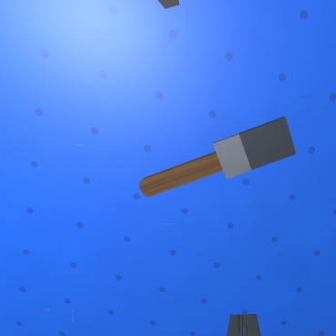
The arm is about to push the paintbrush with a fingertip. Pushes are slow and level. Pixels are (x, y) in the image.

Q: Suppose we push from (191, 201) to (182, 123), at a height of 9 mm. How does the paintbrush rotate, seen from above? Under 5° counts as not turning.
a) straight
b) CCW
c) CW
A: c

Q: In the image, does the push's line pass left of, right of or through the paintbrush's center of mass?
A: Left of it

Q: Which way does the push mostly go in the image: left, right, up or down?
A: up
